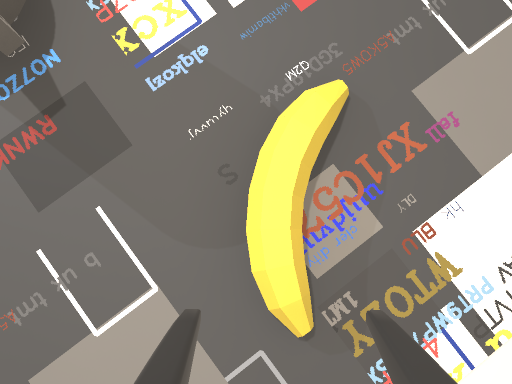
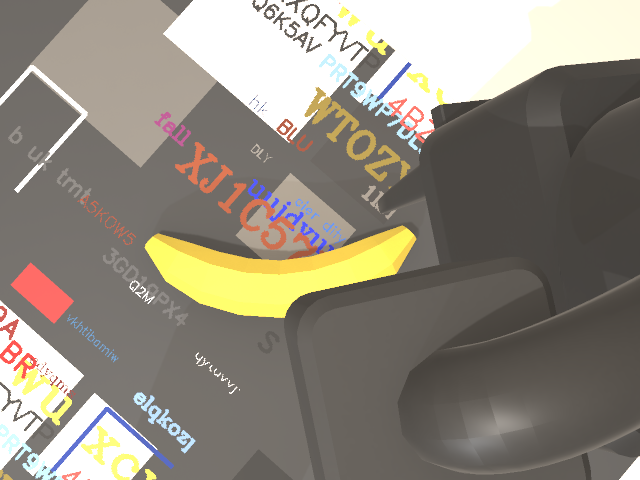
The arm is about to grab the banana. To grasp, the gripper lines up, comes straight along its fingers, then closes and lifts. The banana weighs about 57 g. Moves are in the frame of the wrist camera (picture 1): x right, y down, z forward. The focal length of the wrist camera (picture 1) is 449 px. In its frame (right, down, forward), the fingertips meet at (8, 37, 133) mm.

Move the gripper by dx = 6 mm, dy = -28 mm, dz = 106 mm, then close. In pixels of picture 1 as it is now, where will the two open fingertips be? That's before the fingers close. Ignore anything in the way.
(236, 208) and (328, 209)

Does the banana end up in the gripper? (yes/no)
yes
